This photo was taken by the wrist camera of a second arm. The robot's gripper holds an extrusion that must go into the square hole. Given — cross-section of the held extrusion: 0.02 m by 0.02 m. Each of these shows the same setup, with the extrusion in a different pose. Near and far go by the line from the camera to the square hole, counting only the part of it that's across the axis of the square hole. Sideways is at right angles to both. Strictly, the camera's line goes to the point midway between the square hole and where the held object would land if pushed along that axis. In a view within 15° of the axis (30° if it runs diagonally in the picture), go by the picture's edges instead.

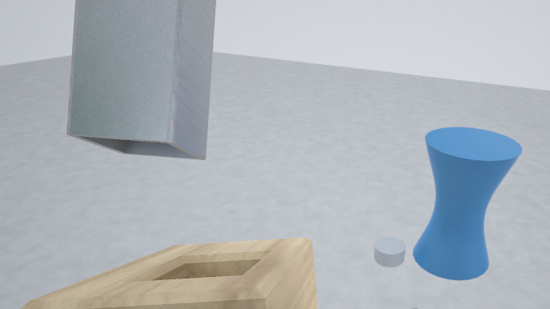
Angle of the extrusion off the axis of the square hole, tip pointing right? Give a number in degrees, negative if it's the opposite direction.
-10

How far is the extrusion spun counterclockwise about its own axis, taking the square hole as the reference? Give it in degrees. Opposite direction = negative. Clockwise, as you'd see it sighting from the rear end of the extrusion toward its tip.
4

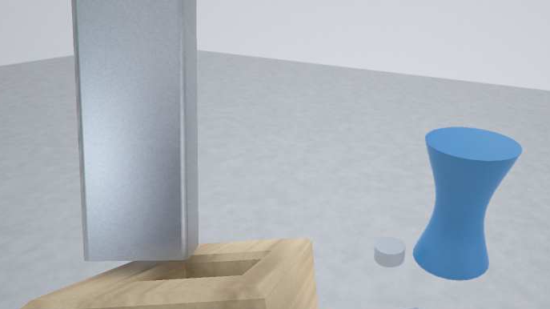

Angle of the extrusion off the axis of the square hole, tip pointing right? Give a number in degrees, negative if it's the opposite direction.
-6

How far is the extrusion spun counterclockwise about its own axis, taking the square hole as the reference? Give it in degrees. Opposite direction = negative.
17

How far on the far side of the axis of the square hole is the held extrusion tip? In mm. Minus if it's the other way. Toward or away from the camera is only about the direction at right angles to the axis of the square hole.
11.1

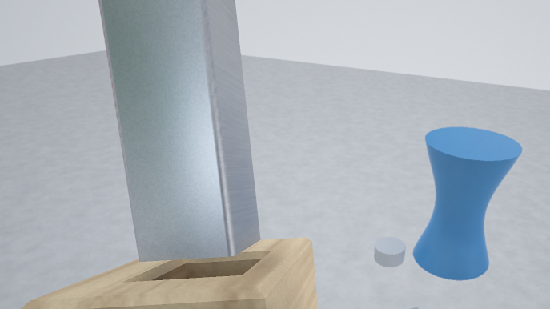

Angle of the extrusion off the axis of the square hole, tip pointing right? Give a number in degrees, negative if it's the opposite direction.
0

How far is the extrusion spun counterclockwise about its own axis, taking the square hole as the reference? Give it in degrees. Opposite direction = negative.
0

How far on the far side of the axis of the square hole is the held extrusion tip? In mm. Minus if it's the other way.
0.1

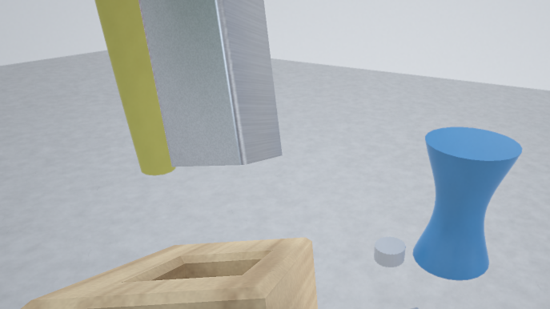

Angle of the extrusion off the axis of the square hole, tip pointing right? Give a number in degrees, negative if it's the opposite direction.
3

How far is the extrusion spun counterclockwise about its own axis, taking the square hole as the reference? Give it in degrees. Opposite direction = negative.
-14

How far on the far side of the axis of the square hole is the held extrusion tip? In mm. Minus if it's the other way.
11.6

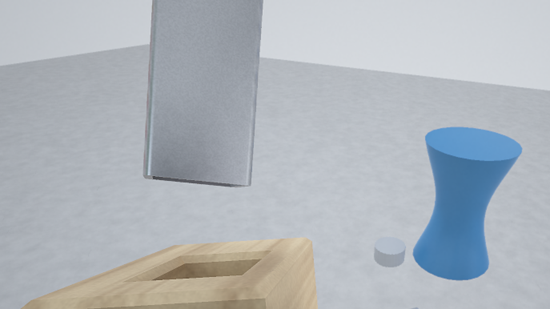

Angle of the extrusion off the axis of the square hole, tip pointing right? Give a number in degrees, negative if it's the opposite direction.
-10

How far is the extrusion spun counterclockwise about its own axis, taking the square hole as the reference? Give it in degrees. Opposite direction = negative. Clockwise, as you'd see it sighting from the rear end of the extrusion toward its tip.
29

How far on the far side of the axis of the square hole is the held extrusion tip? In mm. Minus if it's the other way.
0.0

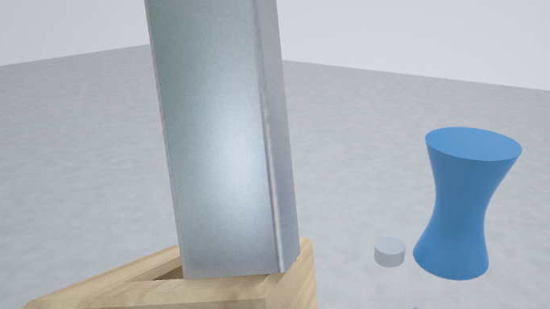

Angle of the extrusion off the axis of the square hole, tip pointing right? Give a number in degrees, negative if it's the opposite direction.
0

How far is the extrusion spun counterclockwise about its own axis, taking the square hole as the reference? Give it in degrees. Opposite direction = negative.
1

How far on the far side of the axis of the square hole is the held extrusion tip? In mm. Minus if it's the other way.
-7.8
